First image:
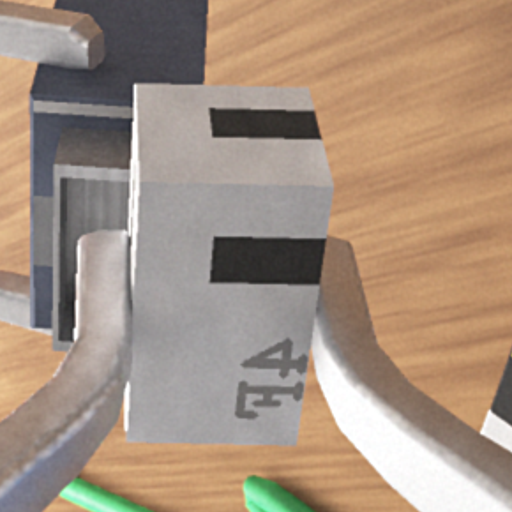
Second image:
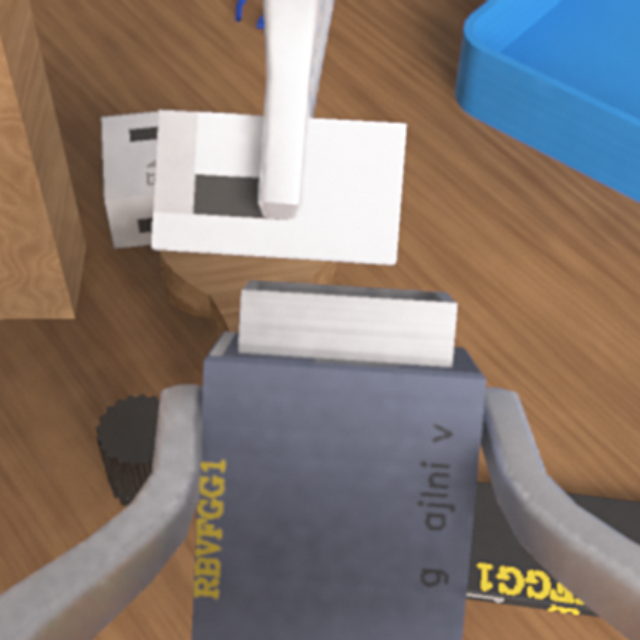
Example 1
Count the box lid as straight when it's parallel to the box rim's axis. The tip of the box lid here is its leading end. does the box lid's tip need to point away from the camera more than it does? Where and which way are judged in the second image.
yes
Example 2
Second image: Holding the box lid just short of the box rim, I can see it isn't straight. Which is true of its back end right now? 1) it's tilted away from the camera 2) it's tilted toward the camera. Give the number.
1
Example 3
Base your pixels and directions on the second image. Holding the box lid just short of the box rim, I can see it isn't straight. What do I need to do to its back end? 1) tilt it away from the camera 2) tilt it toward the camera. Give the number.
2
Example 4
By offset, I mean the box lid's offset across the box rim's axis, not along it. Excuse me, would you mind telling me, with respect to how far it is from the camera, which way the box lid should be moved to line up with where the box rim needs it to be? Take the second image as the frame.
Nearer the camera
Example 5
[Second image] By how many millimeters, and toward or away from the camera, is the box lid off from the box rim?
12.0 mm away from the camera.
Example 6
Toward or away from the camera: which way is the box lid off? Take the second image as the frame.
Away from the camera
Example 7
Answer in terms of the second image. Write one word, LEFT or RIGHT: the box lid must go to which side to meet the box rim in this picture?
RIGHT
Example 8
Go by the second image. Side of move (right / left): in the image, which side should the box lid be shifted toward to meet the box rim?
Right
